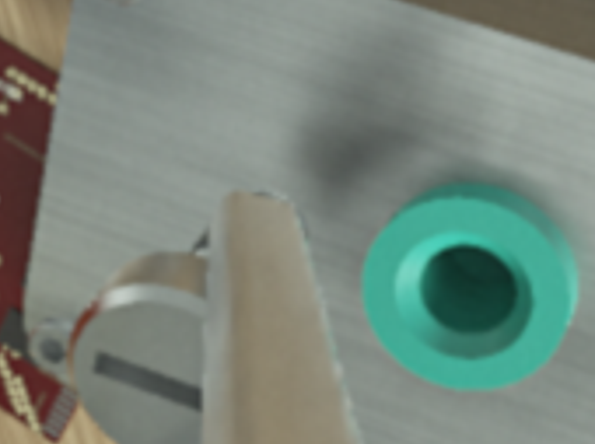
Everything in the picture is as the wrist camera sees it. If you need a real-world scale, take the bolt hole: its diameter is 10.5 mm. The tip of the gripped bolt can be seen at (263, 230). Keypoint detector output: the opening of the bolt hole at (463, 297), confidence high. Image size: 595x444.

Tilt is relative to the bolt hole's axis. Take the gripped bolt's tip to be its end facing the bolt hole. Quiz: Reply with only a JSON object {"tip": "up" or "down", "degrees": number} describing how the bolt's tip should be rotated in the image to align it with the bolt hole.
{"tip": "down", "degrees": 5}

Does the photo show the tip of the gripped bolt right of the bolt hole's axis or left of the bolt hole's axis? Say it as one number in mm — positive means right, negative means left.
-19.8

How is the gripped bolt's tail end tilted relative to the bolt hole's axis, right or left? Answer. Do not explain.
Right

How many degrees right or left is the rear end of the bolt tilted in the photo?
2° right.

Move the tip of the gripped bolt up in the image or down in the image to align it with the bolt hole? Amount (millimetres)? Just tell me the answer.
Down, 7.0 mm

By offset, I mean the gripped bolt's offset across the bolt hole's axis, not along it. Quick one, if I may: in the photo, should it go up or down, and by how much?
Down, 7.0 mm
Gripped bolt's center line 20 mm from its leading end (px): (201, 326)
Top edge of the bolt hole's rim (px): (468, 251)
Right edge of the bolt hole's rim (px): (513, 305)
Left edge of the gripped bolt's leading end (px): (219, 224)
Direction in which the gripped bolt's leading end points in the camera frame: [0.34, -0.52, 0.78]
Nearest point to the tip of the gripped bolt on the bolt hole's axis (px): (447, 325)
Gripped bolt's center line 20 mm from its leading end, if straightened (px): (192, 309)
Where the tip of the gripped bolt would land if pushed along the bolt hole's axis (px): (284, 206)
